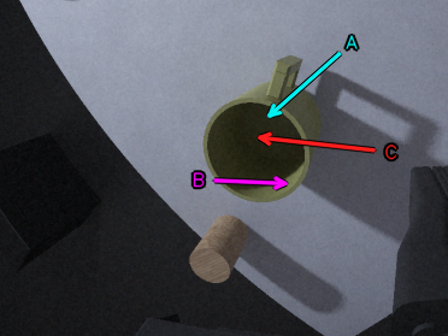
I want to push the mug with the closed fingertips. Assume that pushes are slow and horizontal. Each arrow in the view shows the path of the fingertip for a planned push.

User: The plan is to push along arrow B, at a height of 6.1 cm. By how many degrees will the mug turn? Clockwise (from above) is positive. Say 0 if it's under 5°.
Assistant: -38
